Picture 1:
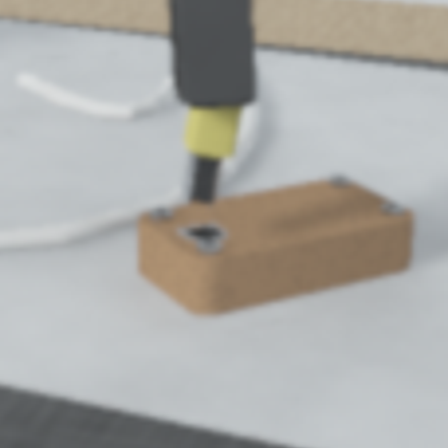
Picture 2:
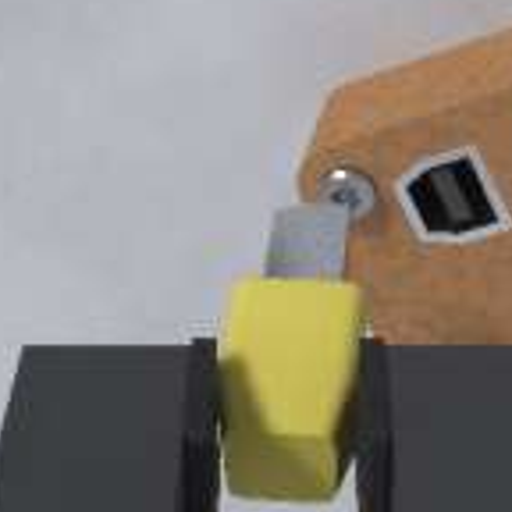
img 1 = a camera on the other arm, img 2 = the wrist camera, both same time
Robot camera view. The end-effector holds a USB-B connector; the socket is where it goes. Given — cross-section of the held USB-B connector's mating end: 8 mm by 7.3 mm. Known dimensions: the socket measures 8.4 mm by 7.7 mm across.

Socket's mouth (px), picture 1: (204, 233)
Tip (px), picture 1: (198, 199)
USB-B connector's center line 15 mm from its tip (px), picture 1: (210, 137)
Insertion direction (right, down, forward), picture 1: [-0.03, 0.95, 0.32]
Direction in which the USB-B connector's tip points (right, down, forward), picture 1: [-0.18, 0.96, 0.21]
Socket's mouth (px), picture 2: (450, 199)
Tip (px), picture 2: (313, 232)
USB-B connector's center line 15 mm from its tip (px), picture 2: (297, 344)
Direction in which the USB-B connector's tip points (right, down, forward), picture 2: [0.11, -0.61, 0.79]
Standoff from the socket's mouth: 13.3 mm
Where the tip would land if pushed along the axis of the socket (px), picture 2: (336, 163)
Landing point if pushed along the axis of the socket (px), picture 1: (196, 252)
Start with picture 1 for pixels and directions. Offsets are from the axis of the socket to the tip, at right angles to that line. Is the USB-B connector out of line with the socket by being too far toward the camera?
Yes
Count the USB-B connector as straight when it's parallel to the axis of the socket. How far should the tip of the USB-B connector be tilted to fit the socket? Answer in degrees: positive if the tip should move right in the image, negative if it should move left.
+9°
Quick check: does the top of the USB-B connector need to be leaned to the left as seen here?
Yes.
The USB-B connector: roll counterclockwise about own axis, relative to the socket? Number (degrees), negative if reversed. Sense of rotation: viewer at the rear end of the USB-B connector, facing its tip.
-26
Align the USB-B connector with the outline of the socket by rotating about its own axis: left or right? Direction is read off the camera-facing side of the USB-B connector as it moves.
Right
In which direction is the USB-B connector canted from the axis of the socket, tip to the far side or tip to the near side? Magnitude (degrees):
6° to the near side
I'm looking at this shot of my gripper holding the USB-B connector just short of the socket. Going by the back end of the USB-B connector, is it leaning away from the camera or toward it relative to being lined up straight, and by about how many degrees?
Away from the camera, 6°
